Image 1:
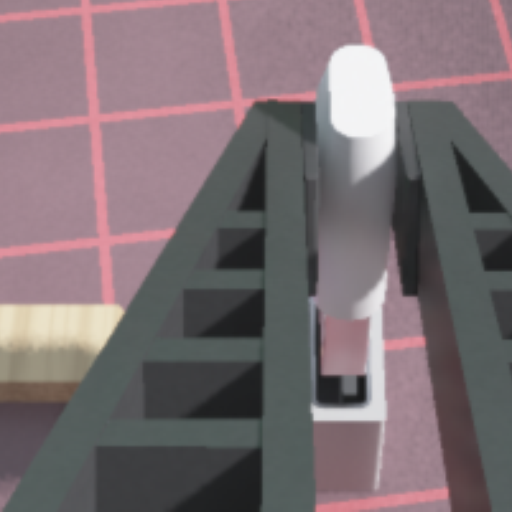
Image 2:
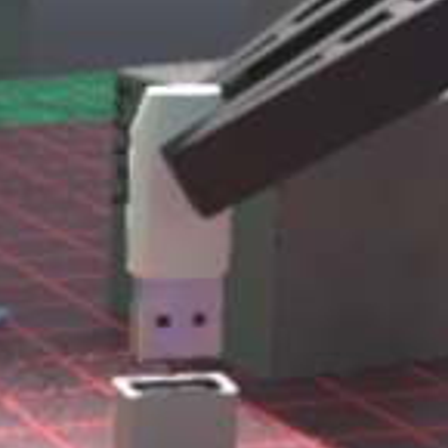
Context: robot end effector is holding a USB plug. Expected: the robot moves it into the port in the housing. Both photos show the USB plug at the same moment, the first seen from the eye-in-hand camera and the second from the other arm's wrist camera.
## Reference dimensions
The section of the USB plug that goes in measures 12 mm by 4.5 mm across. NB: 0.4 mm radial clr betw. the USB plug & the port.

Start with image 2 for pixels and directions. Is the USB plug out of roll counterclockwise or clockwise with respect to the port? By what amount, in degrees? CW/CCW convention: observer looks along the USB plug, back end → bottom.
0.0°
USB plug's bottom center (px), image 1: [342, 323]
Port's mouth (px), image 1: [340, 347]
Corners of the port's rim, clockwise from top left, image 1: [314, 293], [363, 294], [367, 404], [315, 404]
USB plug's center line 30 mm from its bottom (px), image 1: [354, 147]
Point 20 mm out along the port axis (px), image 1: [347, 239]
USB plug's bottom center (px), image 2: [175, 354]
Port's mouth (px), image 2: [175, 385]
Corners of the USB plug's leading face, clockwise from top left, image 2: [130, 352], [211, 348], [220, 356], [138, 360]
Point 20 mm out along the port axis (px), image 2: [179, 250]
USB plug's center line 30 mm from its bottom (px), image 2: [181, 149]
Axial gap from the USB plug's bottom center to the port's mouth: 5 mm
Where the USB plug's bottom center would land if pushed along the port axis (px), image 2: [174, 385]
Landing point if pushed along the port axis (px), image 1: [340, 346]
